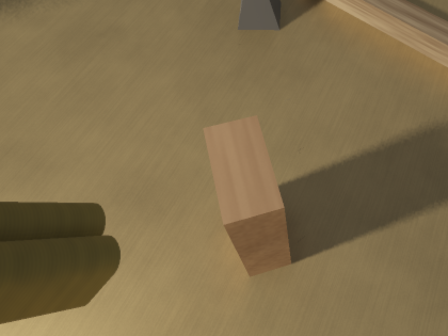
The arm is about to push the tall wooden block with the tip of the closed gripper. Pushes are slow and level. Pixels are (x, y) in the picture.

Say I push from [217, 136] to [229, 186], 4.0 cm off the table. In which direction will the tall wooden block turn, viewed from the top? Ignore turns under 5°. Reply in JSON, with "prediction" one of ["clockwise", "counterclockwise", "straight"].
{"prediction": "counterclockwise"}
